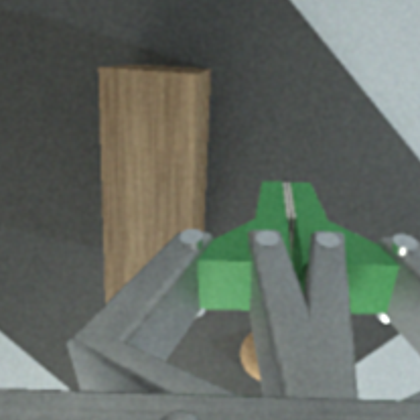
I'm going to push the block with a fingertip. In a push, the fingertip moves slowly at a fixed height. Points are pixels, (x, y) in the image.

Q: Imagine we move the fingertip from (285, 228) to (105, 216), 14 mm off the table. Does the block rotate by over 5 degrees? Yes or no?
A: Yes

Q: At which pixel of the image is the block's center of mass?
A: (160, 183)

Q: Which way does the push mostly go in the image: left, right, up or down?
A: left
